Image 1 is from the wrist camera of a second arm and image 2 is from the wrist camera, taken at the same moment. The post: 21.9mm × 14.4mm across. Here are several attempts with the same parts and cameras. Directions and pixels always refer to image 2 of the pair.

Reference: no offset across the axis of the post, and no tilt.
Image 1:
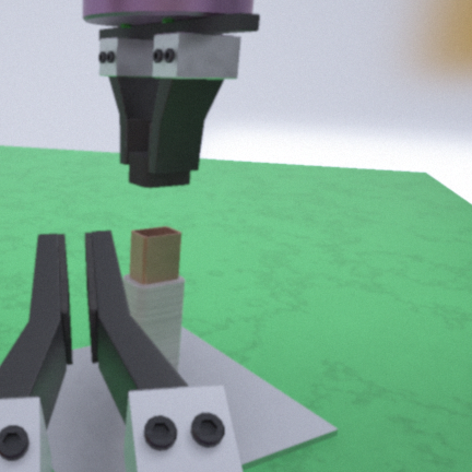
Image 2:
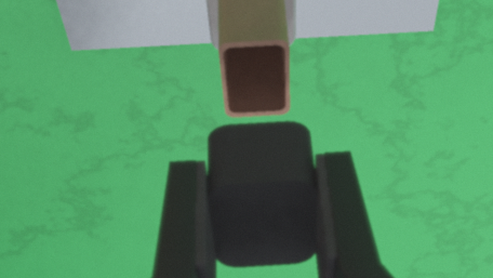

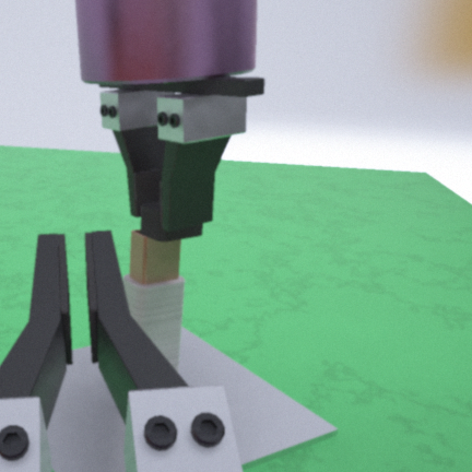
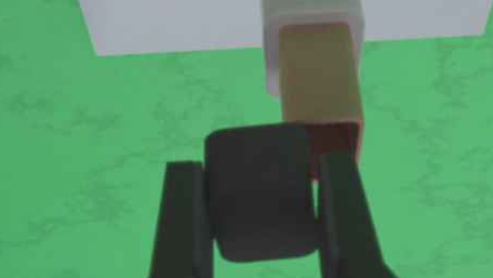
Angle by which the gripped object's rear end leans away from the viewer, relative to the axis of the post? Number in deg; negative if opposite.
0.0

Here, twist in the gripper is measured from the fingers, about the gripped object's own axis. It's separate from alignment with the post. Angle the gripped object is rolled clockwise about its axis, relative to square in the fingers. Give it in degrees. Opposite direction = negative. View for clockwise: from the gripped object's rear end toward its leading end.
-4.1

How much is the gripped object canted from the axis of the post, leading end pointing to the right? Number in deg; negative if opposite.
0.0

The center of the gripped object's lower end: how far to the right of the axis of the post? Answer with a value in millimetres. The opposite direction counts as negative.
-12
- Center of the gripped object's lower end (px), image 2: (260, 165)

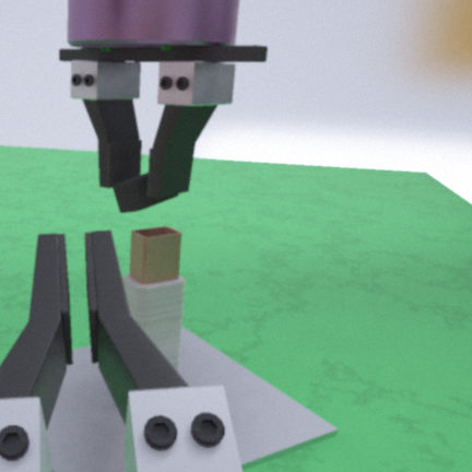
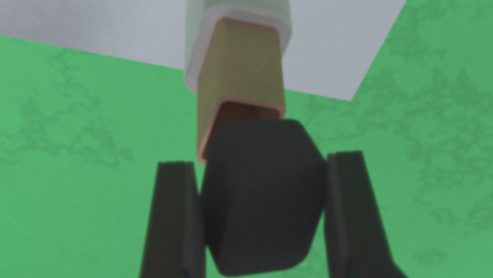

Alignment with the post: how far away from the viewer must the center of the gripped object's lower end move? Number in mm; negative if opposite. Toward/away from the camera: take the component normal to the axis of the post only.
5

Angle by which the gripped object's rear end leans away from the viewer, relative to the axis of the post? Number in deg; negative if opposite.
-8.2

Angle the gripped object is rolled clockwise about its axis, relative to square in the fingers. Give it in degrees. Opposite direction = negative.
15.1

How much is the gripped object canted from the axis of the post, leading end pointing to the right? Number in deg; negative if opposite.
-17.8

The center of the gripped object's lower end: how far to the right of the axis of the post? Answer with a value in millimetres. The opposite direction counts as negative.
1
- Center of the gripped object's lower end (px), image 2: (248, 174)
